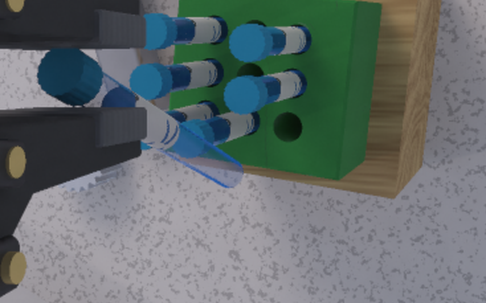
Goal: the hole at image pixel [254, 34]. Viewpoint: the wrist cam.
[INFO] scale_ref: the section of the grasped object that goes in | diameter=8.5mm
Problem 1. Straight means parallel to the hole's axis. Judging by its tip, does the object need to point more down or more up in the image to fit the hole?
up
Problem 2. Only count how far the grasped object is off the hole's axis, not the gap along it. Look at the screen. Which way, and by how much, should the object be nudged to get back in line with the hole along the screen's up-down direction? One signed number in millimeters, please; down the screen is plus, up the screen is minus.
-40.0 mm
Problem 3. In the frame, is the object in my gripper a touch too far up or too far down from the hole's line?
down
